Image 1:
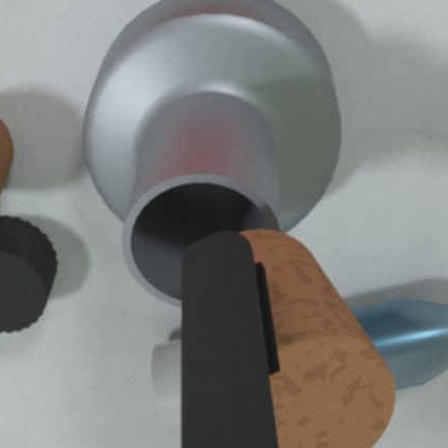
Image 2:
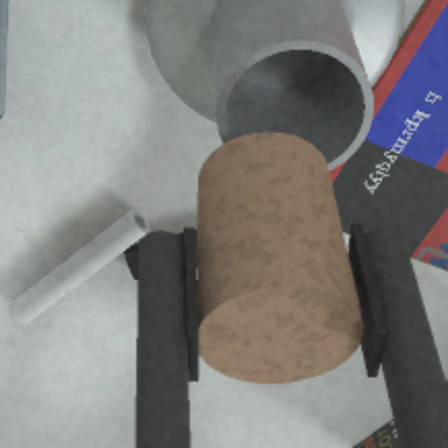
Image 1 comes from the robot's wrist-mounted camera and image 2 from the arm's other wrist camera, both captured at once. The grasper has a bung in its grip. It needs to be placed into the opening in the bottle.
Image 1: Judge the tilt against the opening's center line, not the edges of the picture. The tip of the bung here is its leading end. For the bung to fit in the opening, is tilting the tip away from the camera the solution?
No
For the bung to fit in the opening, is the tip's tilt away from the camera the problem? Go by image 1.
Yes
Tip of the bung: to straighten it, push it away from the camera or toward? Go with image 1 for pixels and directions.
Toward
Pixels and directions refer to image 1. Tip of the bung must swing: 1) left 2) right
2
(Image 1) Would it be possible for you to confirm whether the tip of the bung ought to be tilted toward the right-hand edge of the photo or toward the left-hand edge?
It ought to be tilted toward the right-hand edge.
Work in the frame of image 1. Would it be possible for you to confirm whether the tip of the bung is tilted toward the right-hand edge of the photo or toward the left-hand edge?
It is tilted toward the left-hand edge.
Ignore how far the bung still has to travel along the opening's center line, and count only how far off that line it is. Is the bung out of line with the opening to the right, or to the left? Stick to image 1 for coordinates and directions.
right
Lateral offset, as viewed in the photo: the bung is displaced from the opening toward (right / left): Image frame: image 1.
Right
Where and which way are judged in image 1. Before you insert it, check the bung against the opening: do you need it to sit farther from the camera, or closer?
Closer
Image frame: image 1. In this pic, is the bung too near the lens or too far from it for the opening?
Too far
